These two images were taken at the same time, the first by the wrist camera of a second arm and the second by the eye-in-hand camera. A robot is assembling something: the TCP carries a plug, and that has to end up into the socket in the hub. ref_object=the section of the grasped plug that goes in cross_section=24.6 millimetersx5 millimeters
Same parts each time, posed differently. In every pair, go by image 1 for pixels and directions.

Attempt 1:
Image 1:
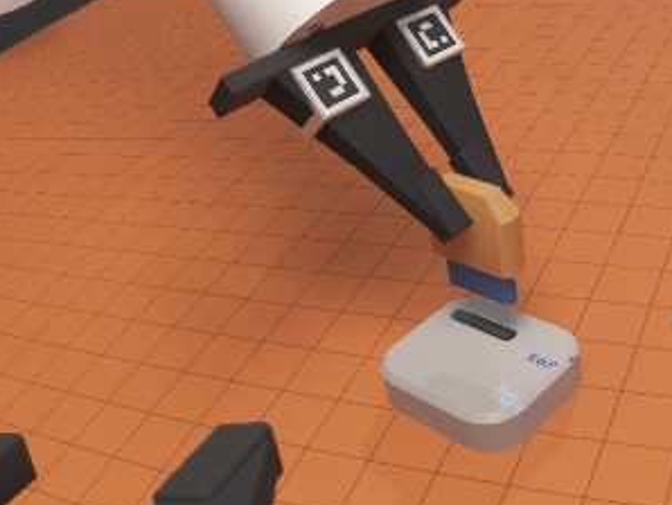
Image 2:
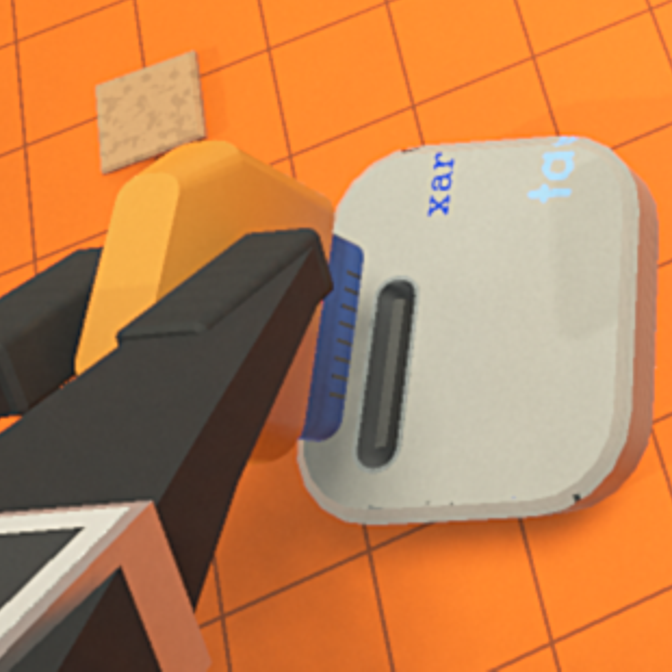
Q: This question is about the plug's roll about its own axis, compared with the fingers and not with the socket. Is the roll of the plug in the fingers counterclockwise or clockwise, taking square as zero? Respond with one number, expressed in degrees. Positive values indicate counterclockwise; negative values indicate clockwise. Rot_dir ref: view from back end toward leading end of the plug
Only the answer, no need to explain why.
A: 1
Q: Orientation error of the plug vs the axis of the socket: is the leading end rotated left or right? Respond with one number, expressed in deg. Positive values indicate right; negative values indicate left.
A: -1
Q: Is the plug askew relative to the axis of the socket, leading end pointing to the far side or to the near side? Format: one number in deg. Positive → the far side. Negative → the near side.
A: 2
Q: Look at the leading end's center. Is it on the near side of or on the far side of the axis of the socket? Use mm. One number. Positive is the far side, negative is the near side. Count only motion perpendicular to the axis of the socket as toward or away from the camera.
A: -2

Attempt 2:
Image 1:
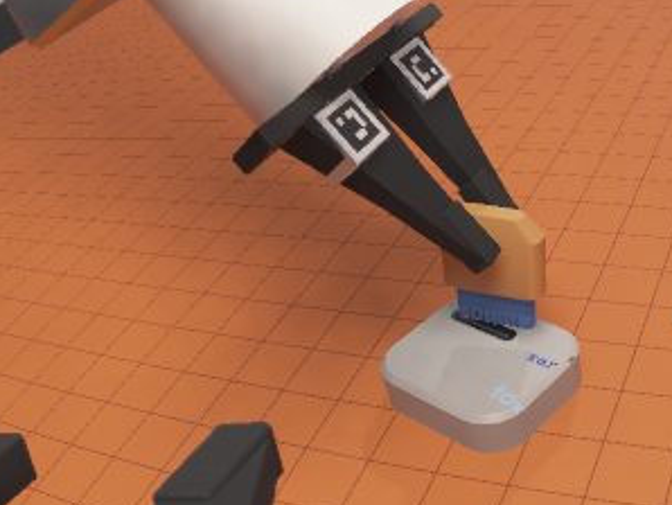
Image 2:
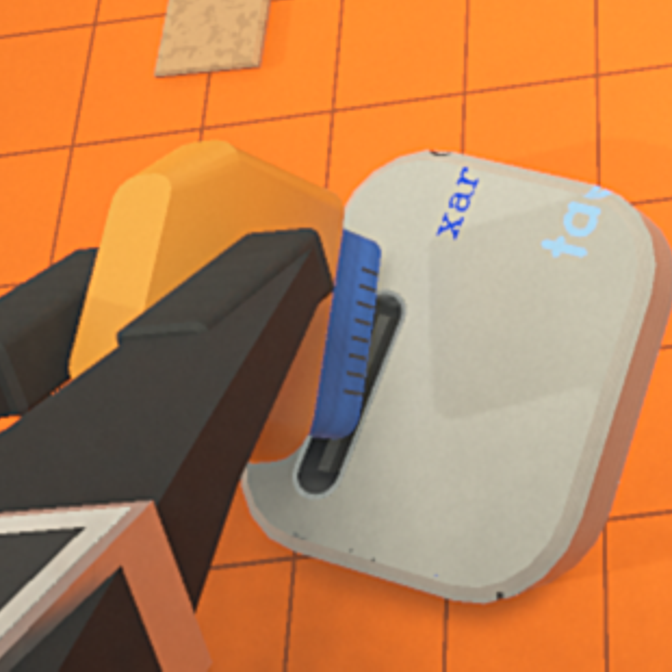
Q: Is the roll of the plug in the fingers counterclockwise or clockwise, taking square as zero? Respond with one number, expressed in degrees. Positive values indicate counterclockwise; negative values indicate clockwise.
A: 0
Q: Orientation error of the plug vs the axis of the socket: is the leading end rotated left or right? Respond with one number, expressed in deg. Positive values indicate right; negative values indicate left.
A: -5
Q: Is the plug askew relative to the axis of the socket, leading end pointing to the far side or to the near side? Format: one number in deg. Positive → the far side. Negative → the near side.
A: -1
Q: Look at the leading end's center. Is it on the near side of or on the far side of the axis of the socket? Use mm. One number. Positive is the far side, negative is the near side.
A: -5

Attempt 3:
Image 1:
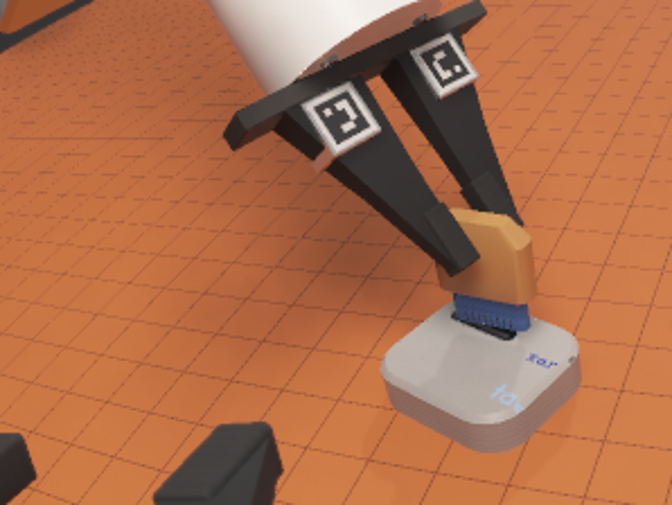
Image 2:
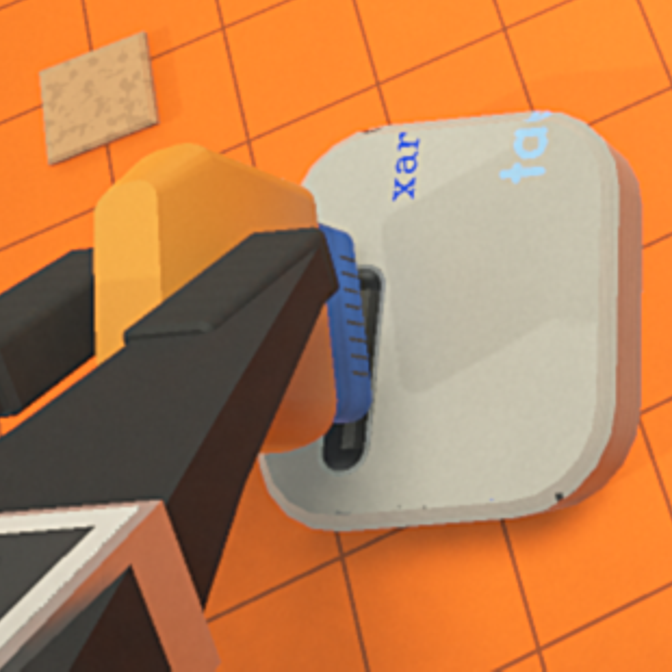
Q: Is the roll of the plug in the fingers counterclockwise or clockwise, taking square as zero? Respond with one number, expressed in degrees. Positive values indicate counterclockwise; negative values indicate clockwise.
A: 13
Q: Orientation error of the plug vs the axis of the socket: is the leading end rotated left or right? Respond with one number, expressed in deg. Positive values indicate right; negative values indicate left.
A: 0
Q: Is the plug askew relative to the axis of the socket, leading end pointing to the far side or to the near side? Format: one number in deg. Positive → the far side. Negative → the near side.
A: 0
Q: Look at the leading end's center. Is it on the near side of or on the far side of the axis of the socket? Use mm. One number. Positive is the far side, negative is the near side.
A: -4

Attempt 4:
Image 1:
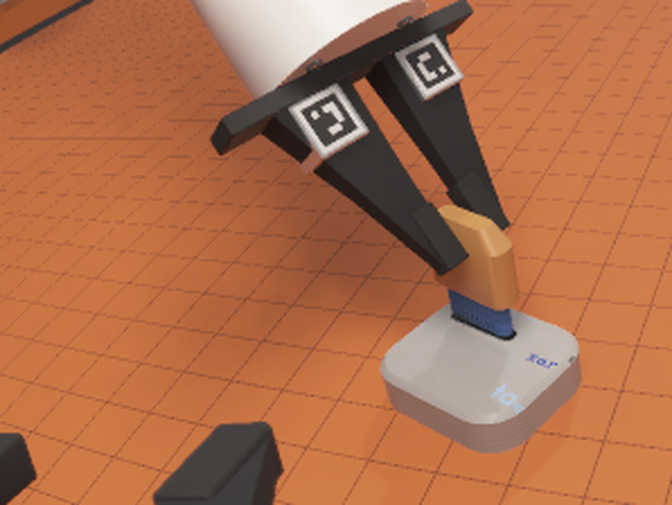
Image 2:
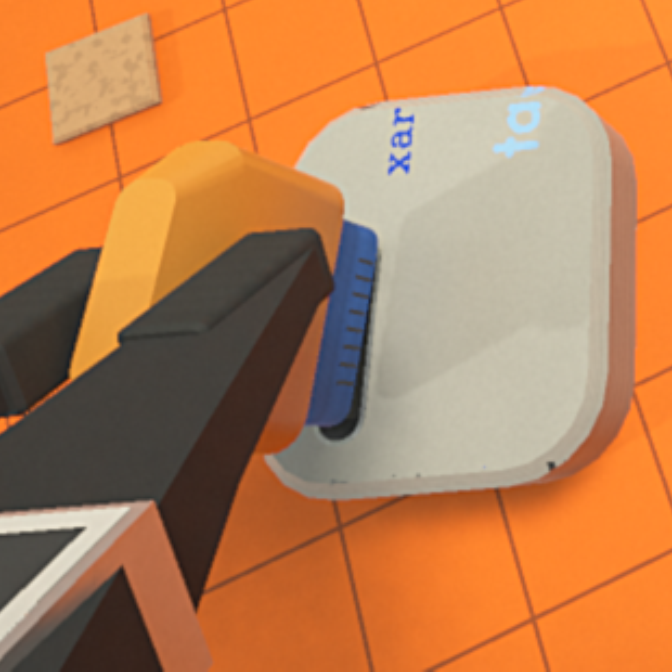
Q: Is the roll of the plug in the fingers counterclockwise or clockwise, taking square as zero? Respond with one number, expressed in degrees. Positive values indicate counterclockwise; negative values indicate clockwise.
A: -4
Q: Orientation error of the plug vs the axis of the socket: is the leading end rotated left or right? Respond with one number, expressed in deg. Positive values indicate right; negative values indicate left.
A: 0
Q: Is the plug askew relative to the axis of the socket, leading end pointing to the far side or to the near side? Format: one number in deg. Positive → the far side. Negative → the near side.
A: 0
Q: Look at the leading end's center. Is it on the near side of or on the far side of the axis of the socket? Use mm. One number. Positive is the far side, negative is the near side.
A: -2

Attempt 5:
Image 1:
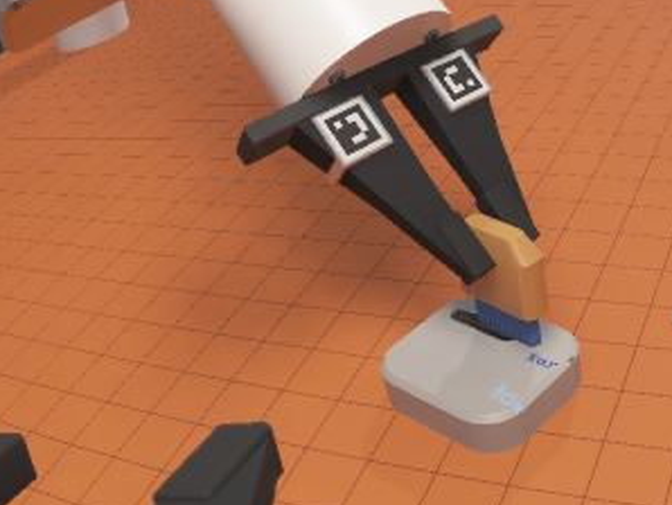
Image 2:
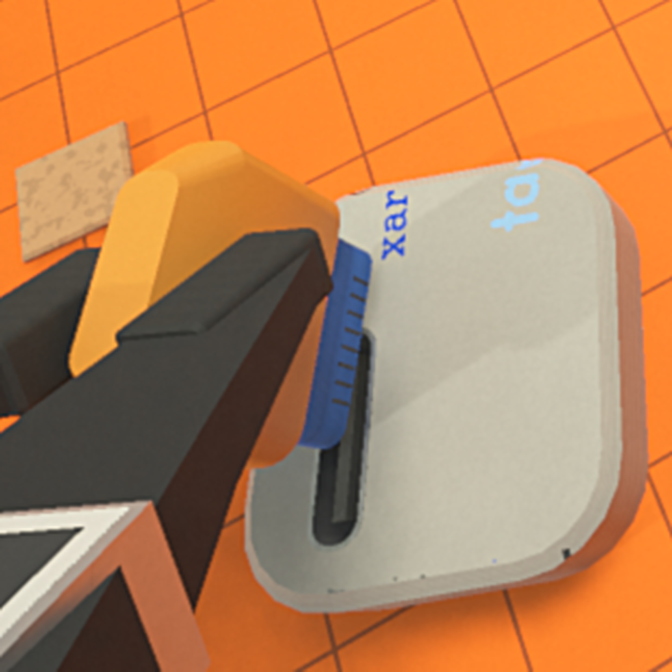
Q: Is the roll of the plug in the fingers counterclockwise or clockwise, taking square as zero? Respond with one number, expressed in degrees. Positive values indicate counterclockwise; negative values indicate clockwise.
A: 0
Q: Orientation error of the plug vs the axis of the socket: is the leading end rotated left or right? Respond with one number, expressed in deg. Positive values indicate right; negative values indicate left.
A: 0
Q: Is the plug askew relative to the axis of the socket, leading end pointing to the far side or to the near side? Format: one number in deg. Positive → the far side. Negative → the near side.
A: 0
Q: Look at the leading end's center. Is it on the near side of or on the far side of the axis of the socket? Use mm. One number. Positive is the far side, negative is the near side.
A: -7

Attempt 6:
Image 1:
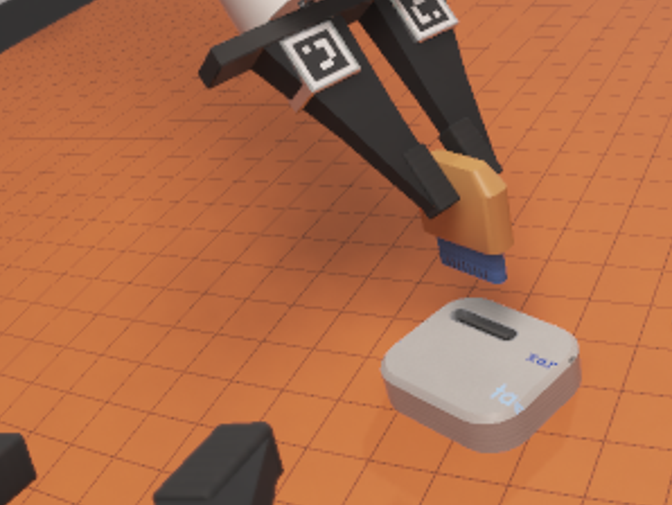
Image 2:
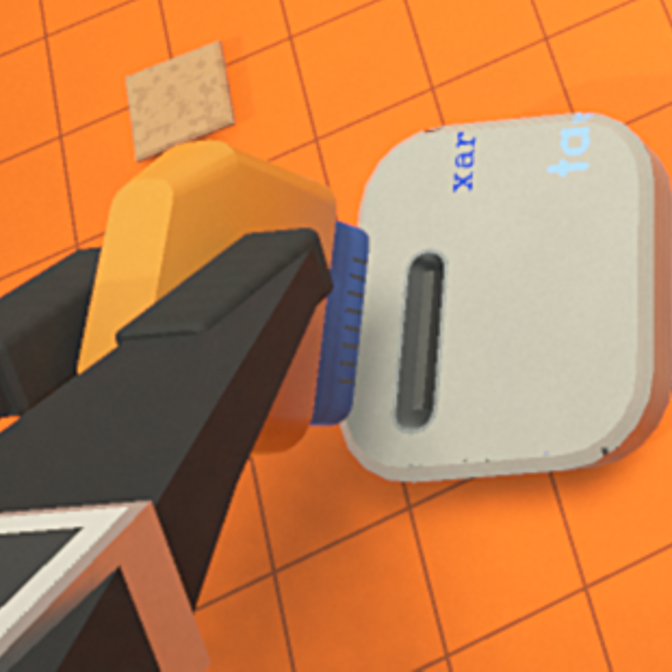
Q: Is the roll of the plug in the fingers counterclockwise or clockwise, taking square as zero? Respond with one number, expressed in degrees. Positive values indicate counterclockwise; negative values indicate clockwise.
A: 0
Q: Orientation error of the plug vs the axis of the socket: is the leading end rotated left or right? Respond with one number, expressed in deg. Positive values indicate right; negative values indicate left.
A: 0
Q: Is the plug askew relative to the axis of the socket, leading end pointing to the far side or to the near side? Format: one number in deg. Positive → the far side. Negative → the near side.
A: 0
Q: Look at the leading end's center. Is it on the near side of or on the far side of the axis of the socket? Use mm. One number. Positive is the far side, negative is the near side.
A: 0
